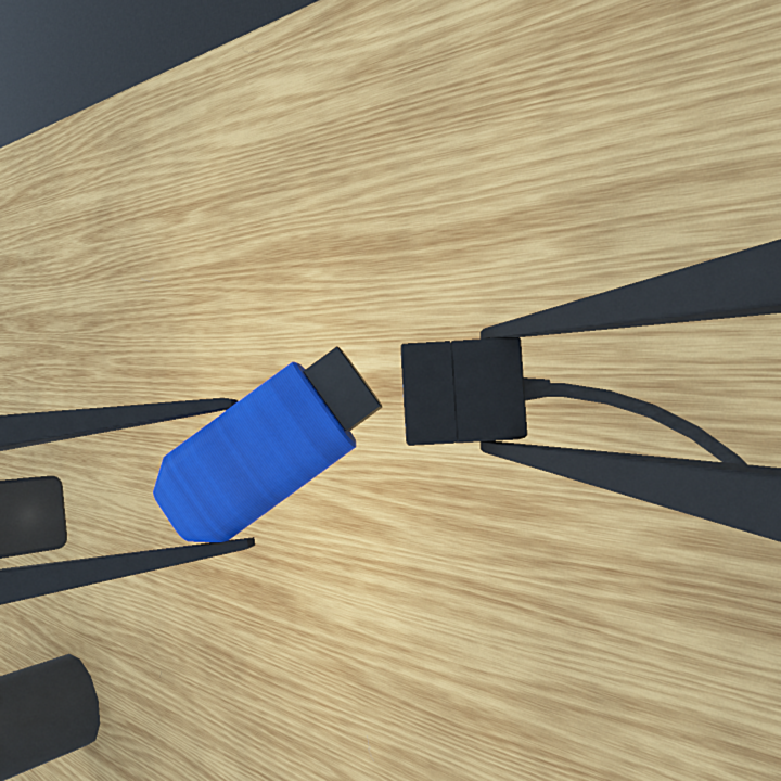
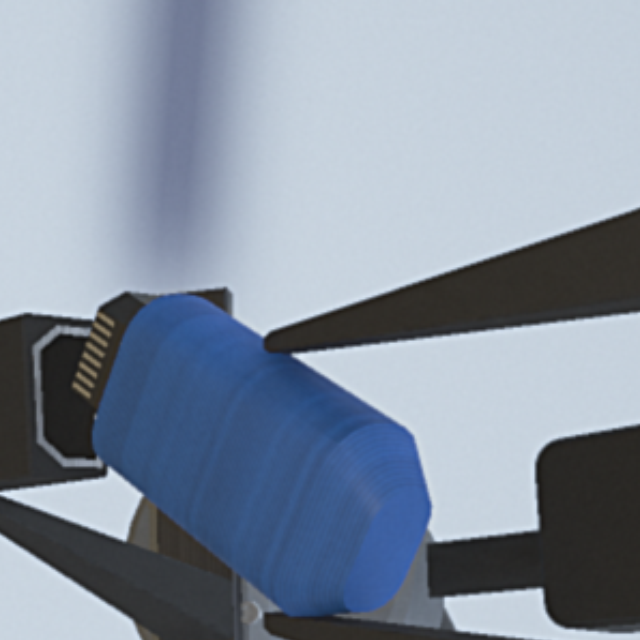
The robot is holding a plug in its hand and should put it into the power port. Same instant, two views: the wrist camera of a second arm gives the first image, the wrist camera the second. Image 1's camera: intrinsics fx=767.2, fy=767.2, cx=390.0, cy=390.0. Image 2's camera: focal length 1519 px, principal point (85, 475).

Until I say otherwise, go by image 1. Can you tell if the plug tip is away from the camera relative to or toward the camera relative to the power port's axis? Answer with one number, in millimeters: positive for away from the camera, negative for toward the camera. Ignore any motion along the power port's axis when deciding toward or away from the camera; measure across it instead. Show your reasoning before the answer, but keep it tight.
Image 1: tip at (361, 377), power port at (403, 396)
Image 2: tip at (109, 349), power port at (67, 396)
Let g be the gap along the axis, d the offset away from image 1's camera, and s the offset downward in image 1
s ≈ -4.4 mm
In image 1 it looks 8.5 mm out along the axis: 1.0 g - 0.01 d = 8.5
In image 2 it looks 6.0 mm out along the axis: 0.66 g - 0.71 d - 0.22 s = 6.0
Solving: g = 8.5 mm, d = 0.8 mm
=> +0.8
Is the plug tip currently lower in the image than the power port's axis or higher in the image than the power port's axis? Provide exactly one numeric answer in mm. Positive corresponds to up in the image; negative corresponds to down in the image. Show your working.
Tip at (361, 377), power port at (403, 396)
Gap along the axis ≈ 8.5 mm
Pushed straight in, it lands at (402, 374)
Its miss has a component of 21.3 px up in the image
Scale that way ≈ 4.83 px/mm
Offset = 21.3 / 4.83 = 4.4 mm
=> +4.4
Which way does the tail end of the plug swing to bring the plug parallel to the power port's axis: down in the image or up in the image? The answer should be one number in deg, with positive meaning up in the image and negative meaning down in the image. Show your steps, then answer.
Tip at (361, 377)
30 mm back along its center line: (246, 462)
If it were straight, that would be at (218, 385)
The difference has a component of 78.0 px down in the image
At about 4.78 px/mm, that's 78.0 / 4.78 = 16.3 mm
Its tail end leans asin(16.3 / 30) = 33° that way, so its tip points up in the image
=> +33
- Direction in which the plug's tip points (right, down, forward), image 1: [0.81, -0.59, -0.02]
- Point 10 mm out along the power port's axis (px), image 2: (122, 385)
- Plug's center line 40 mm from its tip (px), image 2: (328, 509)
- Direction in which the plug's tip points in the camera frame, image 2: [-0.54, -0.46, 0.70]
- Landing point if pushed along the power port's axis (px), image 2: (63, 360)
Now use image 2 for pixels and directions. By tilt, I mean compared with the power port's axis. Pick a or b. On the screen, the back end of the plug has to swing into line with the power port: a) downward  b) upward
b
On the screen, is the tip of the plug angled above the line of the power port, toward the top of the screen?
Yes
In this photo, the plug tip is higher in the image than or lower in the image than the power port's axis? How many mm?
Higher, 4.5 mm
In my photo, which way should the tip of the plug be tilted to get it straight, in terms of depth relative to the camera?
Toward the camera
